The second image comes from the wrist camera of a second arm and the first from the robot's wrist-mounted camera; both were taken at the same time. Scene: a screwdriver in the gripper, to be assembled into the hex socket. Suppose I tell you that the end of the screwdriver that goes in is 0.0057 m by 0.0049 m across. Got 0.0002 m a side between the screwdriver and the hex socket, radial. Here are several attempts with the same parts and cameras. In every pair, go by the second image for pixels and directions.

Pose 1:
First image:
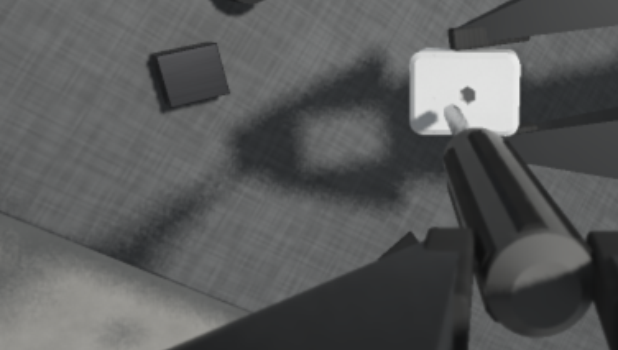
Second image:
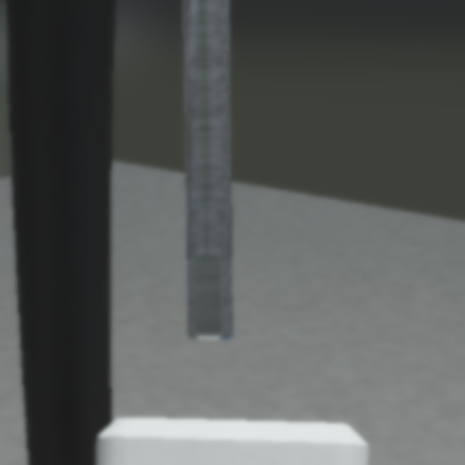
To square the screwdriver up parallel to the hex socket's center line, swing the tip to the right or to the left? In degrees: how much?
Left, 3 deg
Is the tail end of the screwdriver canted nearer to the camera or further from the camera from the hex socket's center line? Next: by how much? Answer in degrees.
Nearer, 9 deg
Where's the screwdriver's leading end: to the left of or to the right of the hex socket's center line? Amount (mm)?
Left, 3.5 mm
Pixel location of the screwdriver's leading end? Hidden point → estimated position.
(210, 339)
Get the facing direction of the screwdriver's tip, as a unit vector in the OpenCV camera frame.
[0.02, 1.00, 0.05]

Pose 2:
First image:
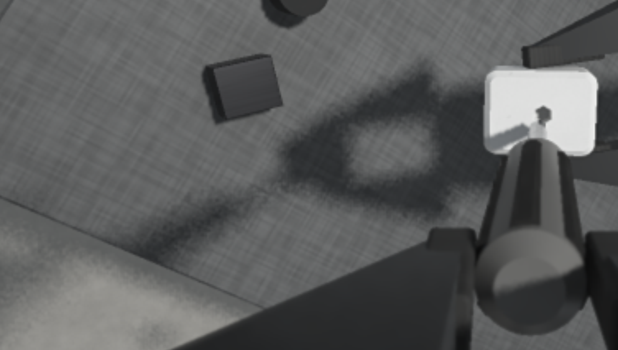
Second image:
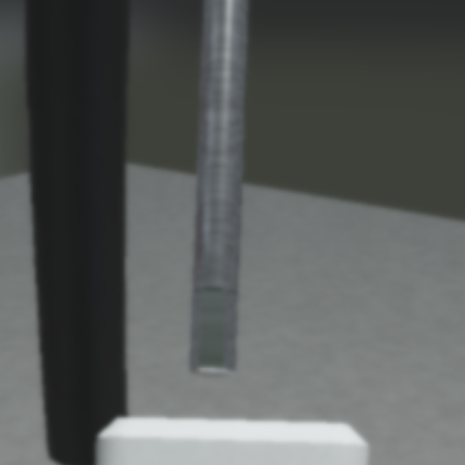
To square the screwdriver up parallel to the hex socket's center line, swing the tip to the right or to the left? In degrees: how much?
0 deg
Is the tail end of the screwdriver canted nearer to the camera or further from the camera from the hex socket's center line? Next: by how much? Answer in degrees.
Further, 2 deg
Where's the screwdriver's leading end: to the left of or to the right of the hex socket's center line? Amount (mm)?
Left, 3.1 mm
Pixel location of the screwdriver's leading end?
(212, 374)
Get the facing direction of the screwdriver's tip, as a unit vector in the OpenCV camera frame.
[-0.04, 0.99, -0.13]
